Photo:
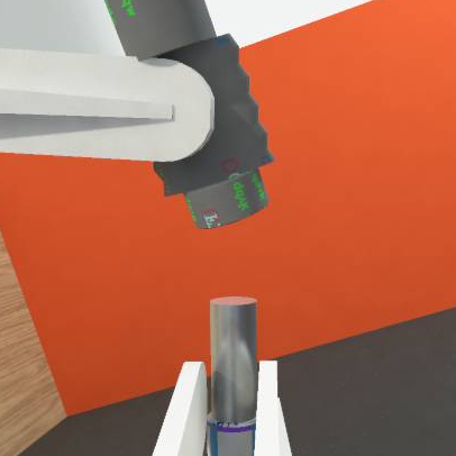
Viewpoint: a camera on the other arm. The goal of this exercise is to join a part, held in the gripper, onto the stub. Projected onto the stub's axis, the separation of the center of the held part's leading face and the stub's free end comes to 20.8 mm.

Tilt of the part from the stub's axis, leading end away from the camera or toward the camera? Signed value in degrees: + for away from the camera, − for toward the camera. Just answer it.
11
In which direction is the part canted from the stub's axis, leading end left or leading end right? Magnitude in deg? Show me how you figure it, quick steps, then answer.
Leading end at [232, 213]
30 mm back along its center line: [187, 89]
If it were straight, that would be at [231, 85]
The difference has a component of 42.9 px left
At about 4.41 px/mm, that's 42.9 / 4.41 = 9.7 mm
Its tail end leans asin(9.7 / 30) = 19° that way, so its leading end points right
So: Right, 19°
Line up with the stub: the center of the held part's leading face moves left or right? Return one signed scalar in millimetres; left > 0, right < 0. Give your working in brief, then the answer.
Leading end at [232, 213], stub at [233, 300]
Gap along the axis ≈ 20.8 mm
Pushed straight on, it lands at [233, 299]
Its miss has a component of 0.5 px right
Scale that way ≈ 4.14 px/mm
Offset = 0.5 / 4.14 = 0.1 mm
So: 0.1
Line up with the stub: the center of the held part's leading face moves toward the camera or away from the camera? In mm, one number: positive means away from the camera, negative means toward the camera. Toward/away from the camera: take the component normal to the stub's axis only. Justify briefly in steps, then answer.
Leading end at [232, 213], stub at [233, 300]
Gap along the axis ≈ 20.8 mm
Pushed straight on, it lands at [233, 299]
Its miss has a component of 1.6 px away from the camera
Scale that way ≈ 0.74 px/mm
Offset = 1.6 / 0.74 = 2.2 mm
So: -2.2
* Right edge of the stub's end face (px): [256, 300]
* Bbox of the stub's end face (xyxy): [209, 296, 256, 305]
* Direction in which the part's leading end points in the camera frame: [0.31, 0.90, 0.32]
